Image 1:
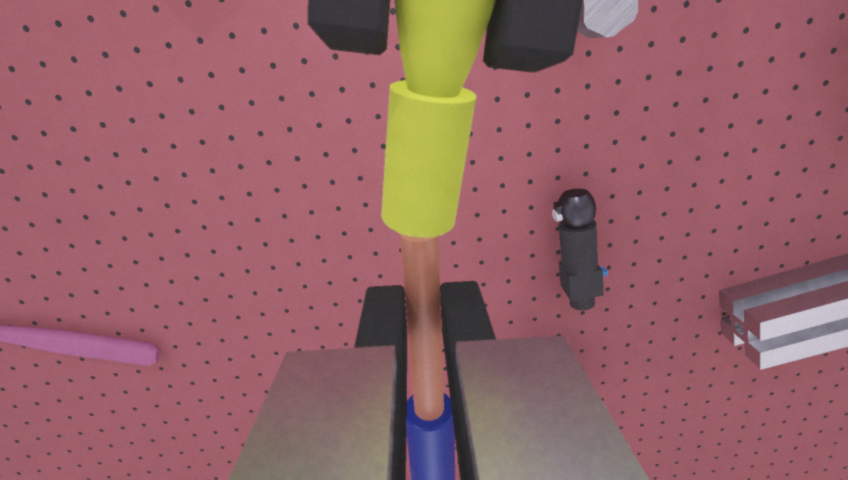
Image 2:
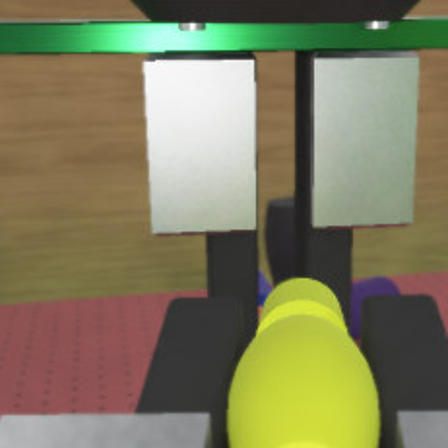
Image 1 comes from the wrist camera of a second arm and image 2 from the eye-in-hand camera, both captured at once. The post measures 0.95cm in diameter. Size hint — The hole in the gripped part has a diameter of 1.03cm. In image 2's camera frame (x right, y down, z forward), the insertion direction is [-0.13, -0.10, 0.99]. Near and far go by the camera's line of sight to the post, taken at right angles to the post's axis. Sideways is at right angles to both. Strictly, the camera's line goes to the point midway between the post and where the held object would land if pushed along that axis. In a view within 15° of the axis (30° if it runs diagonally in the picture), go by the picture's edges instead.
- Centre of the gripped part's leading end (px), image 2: (301, 317)
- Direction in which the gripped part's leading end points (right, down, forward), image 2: [0.03, -0.05, 1.00]
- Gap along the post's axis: 14 mm
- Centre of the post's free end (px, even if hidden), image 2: (292, 401)
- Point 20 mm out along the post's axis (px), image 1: (414, 154)
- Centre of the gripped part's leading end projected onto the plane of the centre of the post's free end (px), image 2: (290, 300)
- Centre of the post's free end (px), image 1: (419, 232)
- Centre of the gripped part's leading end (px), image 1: (418, 218)
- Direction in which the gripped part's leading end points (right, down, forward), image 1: [-0.11, 0.84, 0.53]
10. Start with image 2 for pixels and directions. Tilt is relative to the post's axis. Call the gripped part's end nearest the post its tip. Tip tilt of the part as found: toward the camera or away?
As found, the tip is tilted 6.4° away from the camera.
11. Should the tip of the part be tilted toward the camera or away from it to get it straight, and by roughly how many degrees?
Toward the camera, 6.4°
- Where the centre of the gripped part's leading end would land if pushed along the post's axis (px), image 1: (421, 278)
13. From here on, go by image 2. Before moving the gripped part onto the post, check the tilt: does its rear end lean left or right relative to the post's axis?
Left
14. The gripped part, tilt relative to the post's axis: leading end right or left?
Right
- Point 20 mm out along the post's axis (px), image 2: (309, 439)
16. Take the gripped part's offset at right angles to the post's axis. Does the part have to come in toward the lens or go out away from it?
out
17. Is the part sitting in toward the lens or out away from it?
in
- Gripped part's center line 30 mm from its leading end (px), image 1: (437, 50)
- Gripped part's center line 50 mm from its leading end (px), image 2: (303, 396)
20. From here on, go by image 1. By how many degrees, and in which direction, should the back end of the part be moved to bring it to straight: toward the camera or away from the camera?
2.9°, away from the camera
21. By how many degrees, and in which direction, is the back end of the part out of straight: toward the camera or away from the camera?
2.9°, toward the camera
